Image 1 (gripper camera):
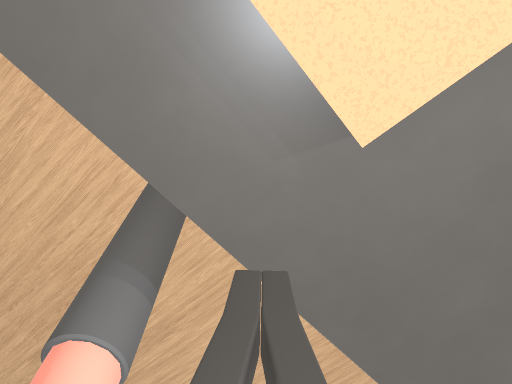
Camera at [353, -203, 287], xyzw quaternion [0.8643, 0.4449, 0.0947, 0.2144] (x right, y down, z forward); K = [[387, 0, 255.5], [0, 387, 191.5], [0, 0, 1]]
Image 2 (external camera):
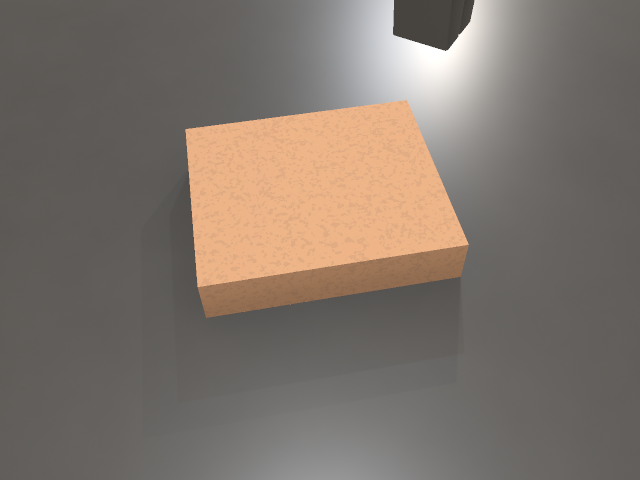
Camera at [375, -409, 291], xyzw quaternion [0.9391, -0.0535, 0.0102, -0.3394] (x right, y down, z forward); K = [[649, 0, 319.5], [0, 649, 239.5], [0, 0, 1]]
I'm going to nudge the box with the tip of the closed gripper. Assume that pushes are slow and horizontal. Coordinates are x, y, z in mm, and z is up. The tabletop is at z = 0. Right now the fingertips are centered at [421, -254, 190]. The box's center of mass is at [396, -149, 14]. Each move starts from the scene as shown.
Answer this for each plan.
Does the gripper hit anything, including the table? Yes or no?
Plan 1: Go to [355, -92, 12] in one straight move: Yes
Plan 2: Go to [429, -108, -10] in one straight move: Yes
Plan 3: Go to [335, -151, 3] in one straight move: Yes
